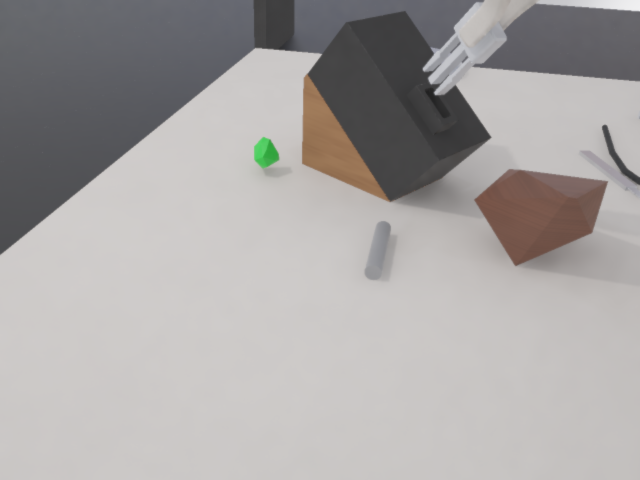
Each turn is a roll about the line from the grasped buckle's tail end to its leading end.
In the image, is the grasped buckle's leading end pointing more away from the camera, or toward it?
away
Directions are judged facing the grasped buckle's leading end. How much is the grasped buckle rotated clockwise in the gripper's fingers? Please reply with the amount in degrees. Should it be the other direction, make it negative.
-11
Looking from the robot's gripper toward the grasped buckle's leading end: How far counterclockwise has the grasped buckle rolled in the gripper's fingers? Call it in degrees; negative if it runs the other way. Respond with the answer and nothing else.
-11
